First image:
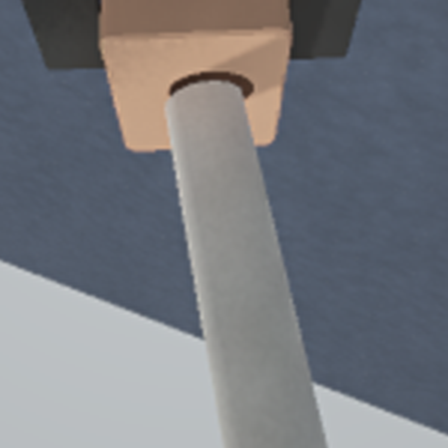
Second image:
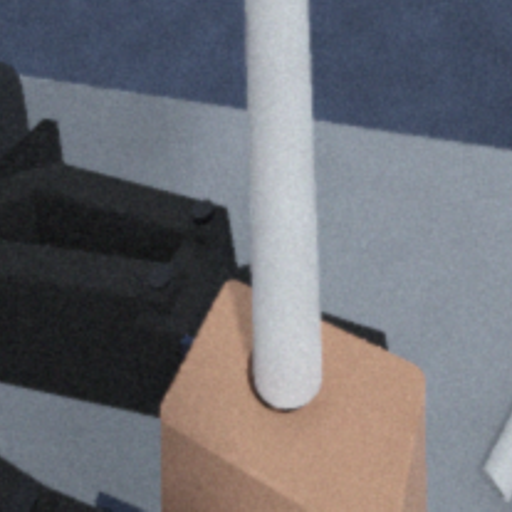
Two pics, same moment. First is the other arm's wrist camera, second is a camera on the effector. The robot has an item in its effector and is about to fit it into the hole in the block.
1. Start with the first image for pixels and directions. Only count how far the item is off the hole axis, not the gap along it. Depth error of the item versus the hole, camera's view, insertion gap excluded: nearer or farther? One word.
farther
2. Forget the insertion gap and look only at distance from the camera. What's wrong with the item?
Too far from the camera.
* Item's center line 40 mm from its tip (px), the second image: (278, 57)
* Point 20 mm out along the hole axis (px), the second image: (281, 226)
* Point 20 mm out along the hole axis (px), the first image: (220, 263)
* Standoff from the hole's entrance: 0.9 mm
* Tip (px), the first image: (203, 102)
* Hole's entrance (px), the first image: (211, 90)
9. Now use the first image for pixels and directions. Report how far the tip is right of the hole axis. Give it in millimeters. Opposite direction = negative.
-1.0
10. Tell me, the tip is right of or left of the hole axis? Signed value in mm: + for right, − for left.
-1.0
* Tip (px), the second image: (288, 373)
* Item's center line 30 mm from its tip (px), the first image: (259, 369)
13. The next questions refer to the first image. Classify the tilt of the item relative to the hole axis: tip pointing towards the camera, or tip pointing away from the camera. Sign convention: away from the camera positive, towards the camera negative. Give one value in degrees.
+5
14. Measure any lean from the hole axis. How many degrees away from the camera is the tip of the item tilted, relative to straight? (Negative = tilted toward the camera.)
5°
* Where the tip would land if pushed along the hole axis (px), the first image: (203, 95)
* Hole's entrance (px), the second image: (282, 369)
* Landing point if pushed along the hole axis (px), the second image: (288, 380)
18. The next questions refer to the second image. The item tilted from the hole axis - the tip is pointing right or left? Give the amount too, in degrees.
Right, 2 degrees
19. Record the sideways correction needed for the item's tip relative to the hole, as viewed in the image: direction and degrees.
Left, 2°
